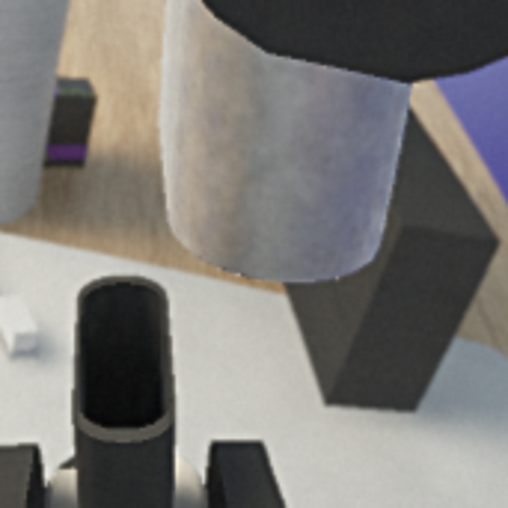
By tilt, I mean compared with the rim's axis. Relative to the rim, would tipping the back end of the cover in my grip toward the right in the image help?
No
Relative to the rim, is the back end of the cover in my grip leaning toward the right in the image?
Yes
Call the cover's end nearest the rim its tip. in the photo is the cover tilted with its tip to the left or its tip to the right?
left
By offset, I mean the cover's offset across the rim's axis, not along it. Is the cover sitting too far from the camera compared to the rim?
Yes
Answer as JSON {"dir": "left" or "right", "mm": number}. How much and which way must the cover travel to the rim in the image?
{"dir": "left", "mm": 9.1}
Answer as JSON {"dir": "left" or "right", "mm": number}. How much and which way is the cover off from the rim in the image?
{"dir": "right", "mm": 9.1}
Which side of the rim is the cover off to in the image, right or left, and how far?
Right, 9.1 mm
